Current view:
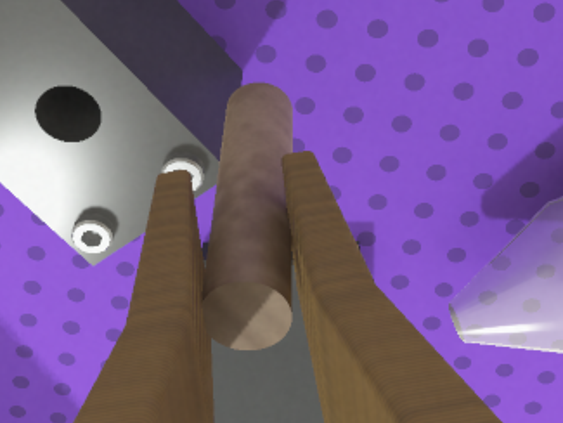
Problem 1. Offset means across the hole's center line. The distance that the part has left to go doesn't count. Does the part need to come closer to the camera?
No.
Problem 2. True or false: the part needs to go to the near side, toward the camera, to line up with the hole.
False
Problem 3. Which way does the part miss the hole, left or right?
right
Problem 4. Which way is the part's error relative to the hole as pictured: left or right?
Right
